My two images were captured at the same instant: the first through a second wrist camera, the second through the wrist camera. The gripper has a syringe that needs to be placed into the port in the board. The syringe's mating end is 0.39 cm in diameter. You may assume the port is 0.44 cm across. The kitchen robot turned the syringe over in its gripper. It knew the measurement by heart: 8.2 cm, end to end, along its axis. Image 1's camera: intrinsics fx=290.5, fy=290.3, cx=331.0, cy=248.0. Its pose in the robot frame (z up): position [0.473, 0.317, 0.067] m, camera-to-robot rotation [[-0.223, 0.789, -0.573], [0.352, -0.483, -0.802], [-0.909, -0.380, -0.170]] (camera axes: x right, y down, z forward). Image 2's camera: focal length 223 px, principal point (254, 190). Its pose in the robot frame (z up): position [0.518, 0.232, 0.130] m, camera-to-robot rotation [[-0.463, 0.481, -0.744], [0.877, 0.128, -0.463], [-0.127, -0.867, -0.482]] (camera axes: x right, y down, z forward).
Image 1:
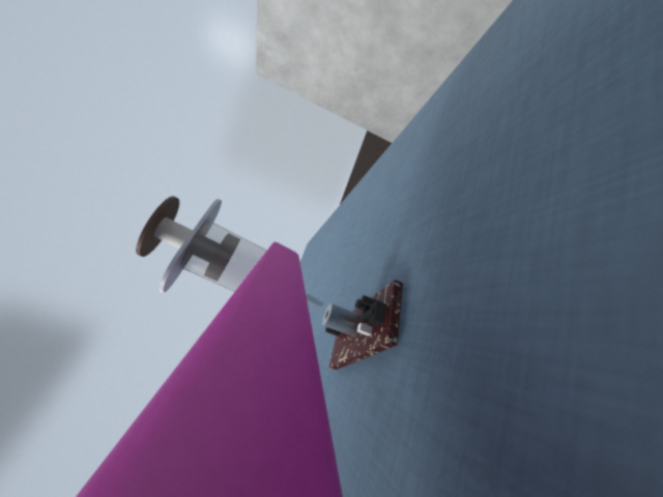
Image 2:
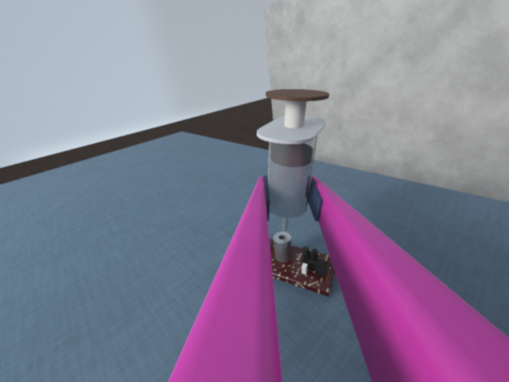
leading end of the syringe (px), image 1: (322, 305)
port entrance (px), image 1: (327, 314)
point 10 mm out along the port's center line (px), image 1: (308, 307)
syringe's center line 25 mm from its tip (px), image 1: (276, 283)
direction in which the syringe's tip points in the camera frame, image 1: [0.85, 0.46, 0.25]
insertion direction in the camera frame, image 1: [0.91, 0.38, 0.17]
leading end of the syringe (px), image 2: (284, 229)
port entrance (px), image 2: (282, 237)
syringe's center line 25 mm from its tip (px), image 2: (287, 197)
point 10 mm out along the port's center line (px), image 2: (280, 225)
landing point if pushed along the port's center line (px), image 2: (285, 234)
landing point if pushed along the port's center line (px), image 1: (329, 307)

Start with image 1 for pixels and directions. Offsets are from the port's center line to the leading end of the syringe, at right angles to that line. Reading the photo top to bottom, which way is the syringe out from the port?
Toward the top

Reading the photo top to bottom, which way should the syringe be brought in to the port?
Toward the bottom

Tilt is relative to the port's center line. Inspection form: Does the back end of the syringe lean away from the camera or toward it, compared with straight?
The back end leans 6° toward the camera.

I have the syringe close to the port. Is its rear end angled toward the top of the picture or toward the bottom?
Top

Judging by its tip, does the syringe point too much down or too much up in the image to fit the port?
down

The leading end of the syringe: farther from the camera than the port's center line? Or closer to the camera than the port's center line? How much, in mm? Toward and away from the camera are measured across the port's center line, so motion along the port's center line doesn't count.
0.7 mm farther

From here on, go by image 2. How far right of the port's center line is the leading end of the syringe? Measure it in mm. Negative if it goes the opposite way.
2.1

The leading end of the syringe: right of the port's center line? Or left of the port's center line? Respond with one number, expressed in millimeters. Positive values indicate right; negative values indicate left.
2.1
